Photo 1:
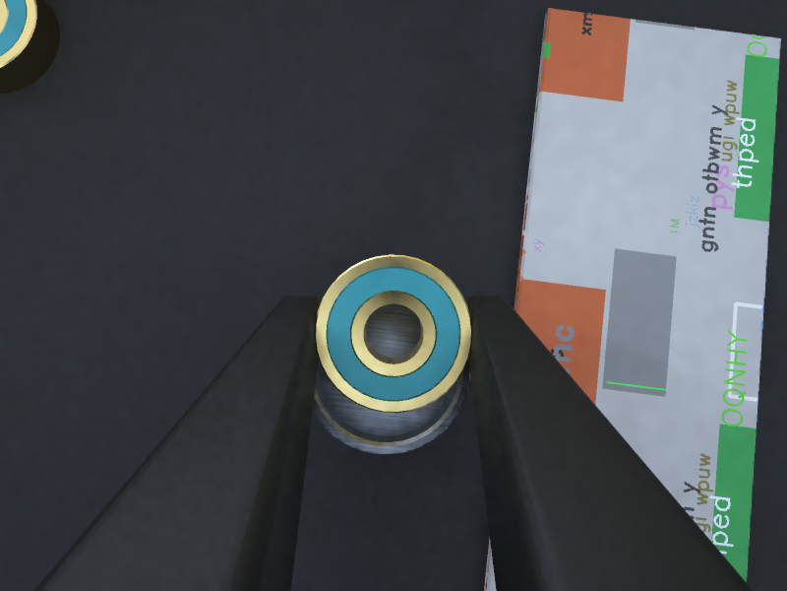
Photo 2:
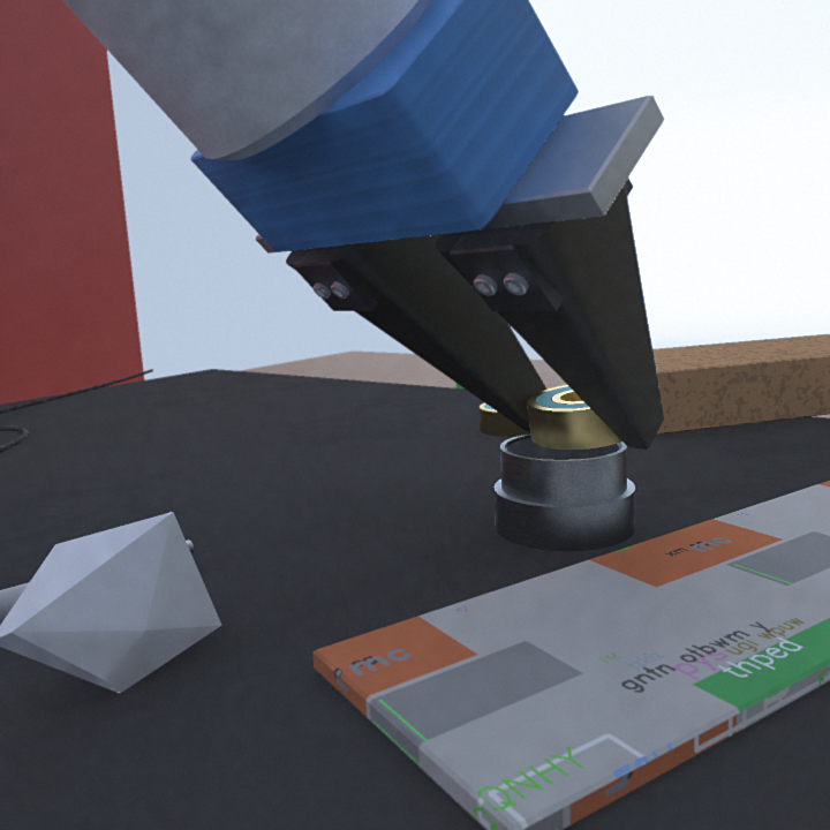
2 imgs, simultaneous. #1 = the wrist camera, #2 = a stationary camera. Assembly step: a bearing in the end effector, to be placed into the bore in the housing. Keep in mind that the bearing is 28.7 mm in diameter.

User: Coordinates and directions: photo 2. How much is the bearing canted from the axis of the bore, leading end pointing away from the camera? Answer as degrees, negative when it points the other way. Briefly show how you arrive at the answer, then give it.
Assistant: Leading end at [584, 432]
10 mm back along its center line: [580, 397]
If it were straight, that would be at [583, 396]
The difference has a component of 0.5 px nearer to the camera
At about 0.66 px/mm, that's 0.5 / 0.66 = 0.8 mm
Its rear end leans asin(0.8 / 10) = 5° that way, so its leading end points further from the camera
So: 5
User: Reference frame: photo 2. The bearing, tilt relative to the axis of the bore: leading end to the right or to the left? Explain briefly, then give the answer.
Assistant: Leading end at [584, 432]
10 mm back along its center line: [580, 397]
If it were straight, that would be at [583, 396]
The difference has a component of 3.4 px to the left
At about 3.79 px/mm, that's 3.4 / 3.79 = 0.9 mm
Its rear end leans asin(0.9 / 10) = 5° that way, so its leading end points to the right
So: Right
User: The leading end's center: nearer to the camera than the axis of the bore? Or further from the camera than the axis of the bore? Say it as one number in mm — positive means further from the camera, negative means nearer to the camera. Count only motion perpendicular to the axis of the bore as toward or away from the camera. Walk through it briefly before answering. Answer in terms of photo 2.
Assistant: Leading end at [584, 432], bore at [562, 445]
Gap along the axis ≈ 2.3 mm
Pushed straight in, it lands at [584, 440]
Its miss has a component of 4.2 px further from the camera
Scale that way ≈ 0.87 px/mm
Offset = 4.2 / 0.87 = 4.8 mm
So: 4.8
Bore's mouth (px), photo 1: [386, 367]
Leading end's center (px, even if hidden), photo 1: [393, 329]
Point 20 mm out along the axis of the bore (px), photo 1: [387, 369]
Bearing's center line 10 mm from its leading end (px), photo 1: [393, 334]
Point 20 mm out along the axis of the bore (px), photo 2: [561, 371]
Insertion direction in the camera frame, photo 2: [0.05, 0.98, 0.18]
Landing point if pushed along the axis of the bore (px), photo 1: [393, 330]
